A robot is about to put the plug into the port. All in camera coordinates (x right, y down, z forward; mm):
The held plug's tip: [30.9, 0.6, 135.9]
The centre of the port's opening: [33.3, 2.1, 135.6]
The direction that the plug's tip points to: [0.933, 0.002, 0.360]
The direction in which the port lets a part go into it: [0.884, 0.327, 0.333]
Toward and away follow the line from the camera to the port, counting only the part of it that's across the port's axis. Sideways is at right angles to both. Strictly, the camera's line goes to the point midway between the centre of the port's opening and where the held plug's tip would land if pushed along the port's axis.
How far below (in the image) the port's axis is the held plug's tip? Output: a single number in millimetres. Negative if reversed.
-0.4

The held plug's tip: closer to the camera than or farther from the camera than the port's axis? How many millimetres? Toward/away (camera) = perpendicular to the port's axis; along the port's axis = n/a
1.3 mm farther

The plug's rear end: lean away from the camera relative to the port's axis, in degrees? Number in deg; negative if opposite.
-5

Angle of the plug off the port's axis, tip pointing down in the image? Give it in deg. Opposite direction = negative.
-18
